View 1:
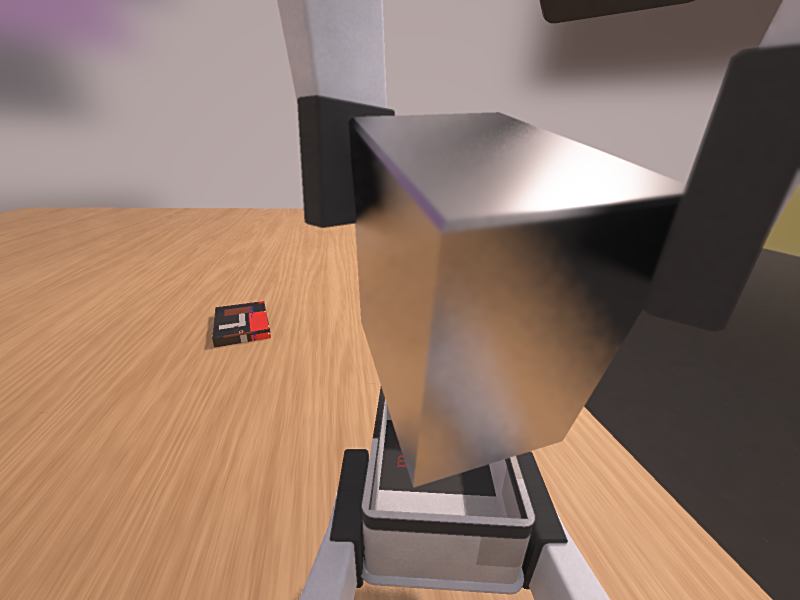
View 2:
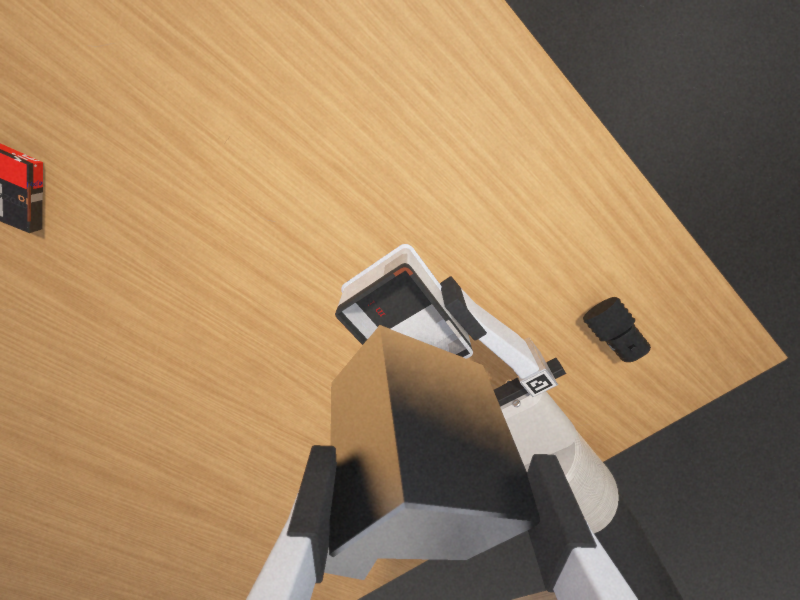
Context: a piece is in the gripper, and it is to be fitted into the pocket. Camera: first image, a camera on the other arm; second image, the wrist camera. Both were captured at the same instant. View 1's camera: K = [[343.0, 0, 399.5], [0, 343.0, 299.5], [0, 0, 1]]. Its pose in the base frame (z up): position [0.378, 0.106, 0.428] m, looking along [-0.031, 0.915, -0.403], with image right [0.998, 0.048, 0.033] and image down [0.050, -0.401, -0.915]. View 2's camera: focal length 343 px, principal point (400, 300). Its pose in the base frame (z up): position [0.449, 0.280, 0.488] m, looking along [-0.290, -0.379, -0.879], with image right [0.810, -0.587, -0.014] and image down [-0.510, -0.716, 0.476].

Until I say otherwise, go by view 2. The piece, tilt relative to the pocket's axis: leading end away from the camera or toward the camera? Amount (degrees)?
Toward, 11°
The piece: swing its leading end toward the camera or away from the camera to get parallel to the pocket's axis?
Away
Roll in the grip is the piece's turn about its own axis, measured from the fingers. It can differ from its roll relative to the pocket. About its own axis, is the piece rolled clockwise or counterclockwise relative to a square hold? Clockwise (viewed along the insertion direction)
Clockwise
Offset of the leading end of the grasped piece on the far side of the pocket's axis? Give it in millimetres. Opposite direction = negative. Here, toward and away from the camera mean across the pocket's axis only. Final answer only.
3.1
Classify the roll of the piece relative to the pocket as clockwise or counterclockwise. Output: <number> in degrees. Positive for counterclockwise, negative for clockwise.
20
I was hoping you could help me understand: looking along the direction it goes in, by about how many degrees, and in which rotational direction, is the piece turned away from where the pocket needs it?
20° counterclockwise
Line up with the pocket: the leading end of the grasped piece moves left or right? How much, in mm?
Left, 1.5 mm
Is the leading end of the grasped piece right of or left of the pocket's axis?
Right
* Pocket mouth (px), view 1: (440, 429)
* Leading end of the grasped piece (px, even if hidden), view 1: (445, 374)
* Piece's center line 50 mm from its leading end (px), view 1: (470, 223)
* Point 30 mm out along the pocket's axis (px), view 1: (447, 356)
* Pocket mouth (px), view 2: (405, 334)
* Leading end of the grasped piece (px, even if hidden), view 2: (408, 372)
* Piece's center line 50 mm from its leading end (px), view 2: (431, 486)
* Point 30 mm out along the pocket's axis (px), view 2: (405, 373)
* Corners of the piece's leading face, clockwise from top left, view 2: (380, 325), (479, 364), (430, 407), (334, 380)
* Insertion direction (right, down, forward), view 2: [0.02, -0.49, 0.87]
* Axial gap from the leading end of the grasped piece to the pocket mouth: 25.7 mm
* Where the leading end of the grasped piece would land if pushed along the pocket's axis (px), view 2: (408, 339)
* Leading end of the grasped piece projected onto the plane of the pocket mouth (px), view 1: (439, 437)
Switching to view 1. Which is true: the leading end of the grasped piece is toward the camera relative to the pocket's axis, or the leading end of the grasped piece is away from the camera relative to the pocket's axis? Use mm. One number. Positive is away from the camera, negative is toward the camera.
-3.5
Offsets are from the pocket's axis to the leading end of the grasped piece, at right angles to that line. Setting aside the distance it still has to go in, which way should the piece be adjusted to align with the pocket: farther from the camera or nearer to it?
Farther
